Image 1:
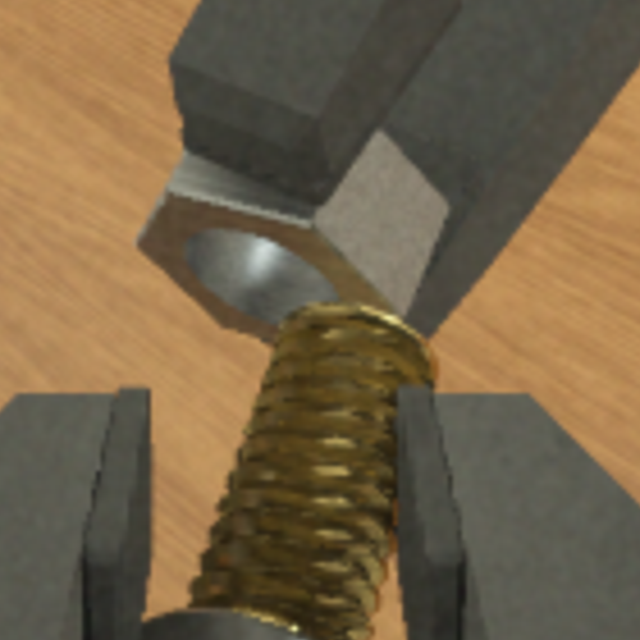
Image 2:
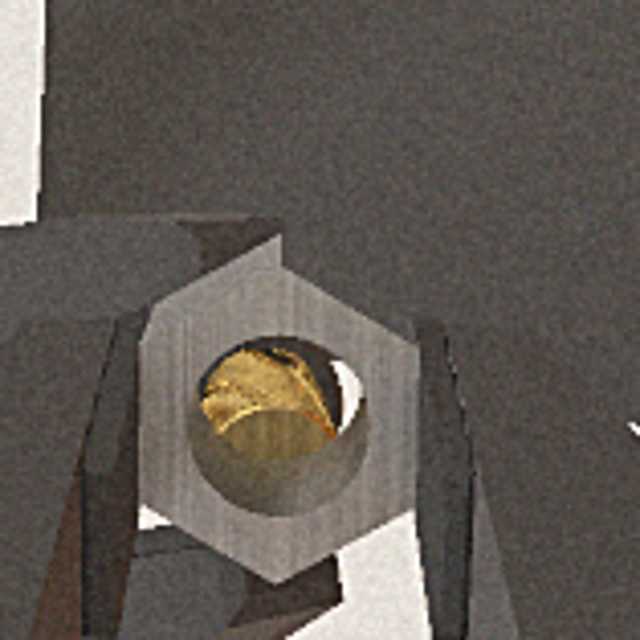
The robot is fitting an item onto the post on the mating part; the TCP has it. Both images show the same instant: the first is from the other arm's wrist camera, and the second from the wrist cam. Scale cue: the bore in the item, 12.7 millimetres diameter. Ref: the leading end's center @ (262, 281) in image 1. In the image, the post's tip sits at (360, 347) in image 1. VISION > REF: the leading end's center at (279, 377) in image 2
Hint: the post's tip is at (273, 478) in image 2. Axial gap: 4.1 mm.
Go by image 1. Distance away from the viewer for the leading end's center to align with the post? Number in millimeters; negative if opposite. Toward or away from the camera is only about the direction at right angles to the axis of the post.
-2.8

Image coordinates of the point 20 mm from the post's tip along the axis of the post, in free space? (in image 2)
(288, 567)

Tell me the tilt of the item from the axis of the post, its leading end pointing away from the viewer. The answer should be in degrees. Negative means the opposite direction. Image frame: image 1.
5

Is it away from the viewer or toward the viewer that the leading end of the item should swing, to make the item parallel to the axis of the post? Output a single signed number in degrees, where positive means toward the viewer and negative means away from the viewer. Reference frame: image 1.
5

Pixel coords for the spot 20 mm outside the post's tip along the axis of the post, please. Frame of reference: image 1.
(426, 132)

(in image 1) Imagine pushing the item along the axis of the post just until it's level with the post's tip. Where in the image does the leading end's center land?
(245, 328)

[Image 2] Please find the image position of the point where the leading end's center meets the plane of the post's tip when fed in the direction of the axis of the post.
(276, 366)

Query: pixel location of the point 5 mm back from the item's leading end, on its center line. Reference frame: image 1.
(288, 227)

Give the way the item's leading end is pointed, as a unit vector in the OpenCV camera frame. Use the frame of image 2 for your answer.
[0.00, -0.04, 1.00]

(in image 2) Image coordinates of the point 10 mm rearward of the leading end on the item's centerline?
(278, 425)
